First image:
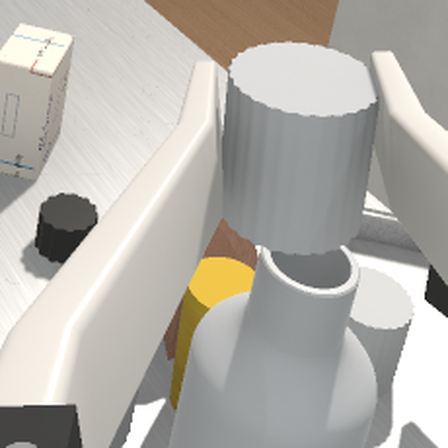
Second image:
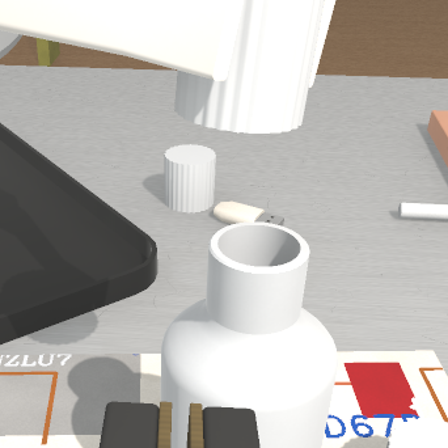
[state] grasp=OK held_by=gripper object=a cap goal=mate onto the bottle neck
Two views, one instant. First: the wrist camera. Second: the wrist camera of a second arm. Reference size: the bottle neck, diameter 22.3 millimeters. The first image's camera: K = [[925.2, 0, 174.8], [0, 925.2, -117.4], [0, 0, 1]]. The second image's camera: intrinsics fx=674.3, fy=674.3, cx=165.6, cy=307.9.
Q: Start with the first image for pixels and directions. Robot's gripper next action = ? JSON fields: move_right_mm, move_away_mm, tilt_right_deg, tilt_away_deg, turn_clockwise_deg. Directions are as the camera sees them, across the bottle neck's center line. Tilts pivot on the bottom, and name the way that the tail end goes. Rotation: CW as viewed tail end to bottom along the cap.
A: {"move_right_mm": 6.9, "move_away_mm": 17.5, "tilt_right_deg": 6, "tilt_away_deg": 1, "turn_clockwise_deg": 0}
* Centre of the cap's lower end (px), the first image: (289, 206)
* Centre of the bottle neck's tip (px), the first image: (310, 258)
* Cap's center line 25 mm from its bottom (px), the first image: (302, 94)
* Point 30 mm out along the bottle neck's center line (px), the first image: (340, 142)
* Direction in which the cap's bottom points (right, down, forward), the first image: [-0.07, 0.96, 0.29]
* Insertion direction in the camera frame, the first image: [-0.17, 0.94, 0.30]
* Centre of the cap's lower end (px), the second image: (238, 114)
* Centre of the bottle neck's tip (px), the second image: (258, 244)
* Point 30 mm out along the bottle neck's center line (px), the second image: (272, 111)
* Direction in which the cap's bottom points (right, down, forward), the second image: [-0.08, 0.85, 0.52]
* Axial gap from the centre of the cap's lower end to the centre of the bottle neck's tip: 23.1 mm
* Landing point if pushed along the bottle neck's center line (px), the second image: (231, 206)
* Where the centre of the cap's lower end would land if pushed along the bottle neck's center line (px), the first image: (266, 300)
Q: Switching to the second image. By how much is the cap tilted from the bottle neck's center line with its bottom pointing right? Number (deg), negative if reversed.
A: -4
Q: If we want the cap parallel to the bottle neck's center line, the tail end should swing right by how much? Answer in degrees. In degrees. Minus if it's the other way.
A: -4
